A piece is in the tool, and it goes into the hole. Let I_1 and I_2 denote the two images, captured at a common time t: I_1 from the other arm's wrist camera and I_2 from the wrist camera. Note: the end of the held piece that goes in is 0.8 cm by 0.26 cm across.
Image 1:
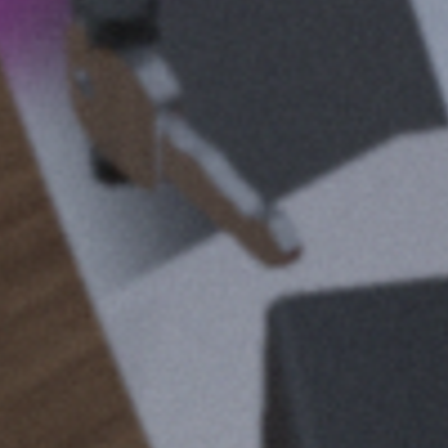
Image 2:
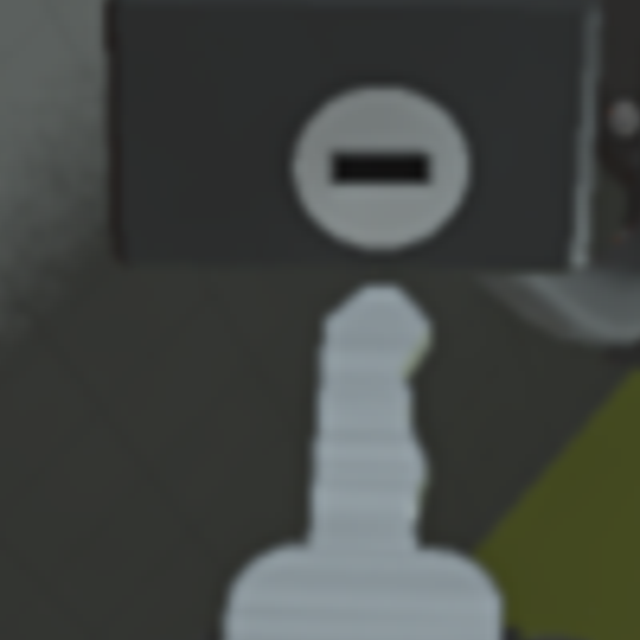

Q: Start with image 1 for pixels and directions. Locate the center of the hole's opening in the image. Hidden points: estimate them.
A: [356, 378]
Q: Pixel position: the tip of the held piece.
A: [293, 255]
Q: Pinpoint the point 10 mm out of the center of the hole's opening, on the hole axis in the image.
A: [337, 300]
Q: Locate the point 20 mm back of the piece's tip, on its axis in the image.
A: [179, 153]
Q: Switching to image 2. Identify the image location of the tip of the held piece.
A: [382, 298]
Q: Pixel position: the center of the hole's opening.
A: [381, 168]
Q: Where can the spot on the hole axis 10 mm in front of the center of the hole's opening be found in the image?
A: [381, 219]
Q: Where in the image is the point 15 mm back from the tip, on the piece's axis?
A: [373, 475]
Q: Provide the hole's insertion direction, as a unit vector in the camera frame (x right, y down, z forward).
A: [-0.01, -0.40, 0.92]
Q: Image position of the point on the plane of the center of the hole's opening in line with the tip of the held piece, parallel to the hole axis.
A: [381, 208]
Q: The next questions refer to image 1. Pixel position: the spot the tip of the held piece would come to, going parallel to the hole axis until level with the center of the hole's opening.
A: [322, 382]
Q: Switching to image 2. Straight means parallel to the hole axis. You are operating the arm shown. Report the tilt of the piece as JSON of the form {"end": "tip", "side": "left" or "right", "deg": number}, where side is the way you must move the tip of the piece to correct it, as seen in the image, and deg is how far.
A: {"end": "tip", "side": "left", "deg": 3}
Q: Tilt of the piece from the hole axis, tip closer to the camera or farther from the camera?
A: Closer
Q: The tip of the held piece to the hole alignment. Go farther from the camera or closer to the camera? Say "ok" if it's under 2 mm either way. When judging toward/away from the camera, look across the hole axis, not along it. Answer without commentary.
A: Closer
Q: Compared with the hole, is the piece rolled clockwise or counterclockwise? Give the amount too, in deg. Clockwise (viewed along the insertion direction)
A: 2° counterclockwise
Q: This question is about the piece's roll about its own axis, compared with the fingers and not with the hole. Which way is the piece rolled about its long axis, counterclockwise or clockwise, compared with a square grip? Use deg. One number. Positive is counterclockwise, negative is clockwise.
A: +1
